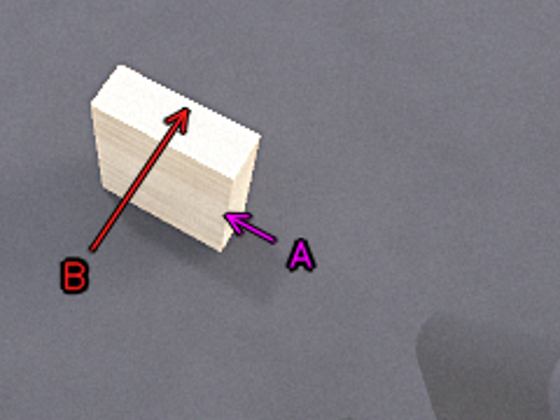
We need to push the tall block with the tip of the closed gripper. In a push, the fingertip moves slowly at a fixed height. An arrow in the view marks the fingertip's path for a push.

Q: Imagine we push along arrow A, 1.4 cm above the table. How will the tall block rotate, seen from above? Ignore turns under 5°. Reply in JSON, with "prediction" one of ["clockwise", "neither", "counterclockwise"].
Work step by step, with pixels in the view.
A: The push goes from [273, 240] to [227, 215].
In the view, it goes mostly left.
The center of mass is at [173, 163]. Projected to the push's height, it's at [172, 185].
The push's line passes through the center of mass.
Pushing left, through the center of mass, slides it with almost no turn.
Answer: {"prediction": "neither"}
